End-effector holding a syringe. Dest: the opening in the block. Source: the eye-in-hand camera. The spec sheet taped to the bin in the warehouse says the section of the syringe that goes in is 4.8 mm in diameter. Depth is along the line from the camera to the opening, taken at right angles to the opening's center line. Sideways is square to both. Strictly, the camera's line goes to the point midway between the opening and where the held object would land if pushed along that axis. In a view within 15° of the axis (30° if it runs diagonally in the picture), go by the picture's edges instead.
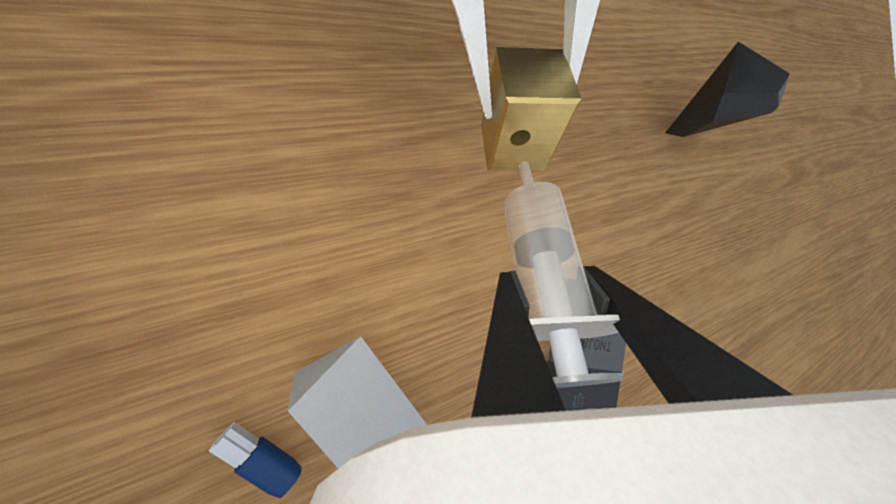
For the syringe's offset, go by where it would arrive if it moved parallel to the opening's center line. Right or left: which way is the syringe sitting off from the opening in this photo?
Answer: left
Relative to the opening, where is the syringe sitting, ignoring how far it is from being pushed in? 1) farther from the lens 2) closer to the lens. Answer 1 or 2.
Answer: 1
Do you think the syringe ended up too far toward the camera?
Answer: No
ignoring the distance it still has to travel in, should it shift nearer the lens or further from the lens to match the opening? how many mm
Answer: nearer the lens, 2.0 mm
